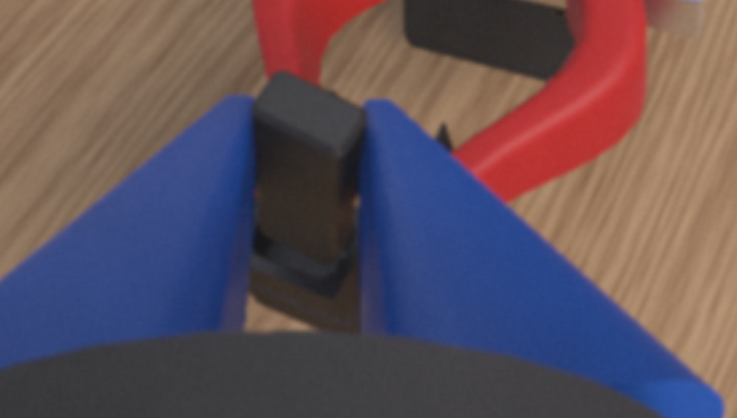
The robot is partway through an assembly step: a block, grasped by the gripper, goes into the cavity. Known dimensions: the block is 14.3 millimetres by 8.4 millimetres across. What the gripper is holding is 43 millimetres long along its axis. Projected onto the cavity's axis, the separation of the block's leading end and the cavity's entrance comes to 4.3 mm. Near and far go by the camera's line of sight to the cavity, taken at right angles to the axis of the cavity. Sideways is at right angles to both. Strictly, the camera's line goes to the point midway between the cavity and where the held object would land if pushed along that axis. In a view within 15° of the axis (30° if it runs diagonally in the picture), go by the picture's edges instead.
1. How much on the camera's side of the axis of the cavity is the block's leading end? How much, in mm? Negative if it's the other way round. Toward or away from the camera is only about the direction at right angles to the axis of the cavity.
2.8
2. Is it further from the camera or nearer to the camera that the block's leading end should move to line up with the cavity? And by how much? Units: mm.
further, 2.8 mm
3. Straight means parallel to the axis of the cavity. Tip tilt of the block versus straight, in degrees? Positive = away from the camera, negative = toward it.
+13°
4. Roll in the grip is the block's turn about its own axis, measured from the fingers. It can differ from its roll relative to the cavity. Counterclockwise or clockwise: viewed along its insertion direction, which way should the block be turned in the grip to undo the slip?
It should be turned counterclockwise in the grip.
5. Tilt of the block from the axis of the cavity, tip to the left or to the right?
left
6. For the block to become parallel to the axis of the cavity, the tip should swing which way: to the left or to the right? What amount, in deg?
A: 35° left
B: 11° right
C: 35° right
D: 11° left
B
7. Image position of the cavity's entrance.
(299, 235)
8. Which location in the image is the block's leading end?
(305, 232)
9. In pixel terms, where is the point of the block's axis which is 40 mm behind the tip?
(308, 120)
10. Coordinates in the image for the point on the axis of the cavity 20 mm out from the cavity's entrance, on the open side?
(267, 176)
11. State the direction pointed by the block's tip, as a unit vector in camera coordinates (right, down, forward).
[-0.03, 0.60, 0.80]
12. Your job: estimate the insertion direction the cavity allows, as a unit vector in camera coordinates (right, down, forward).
[0.24, 0.67, 0.70]
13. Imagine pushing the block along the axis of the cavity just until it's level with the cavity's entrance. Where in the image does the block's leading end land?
(311, 243)
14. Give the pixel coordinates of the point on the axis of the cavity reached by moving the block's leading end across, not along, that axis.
(293, 223)
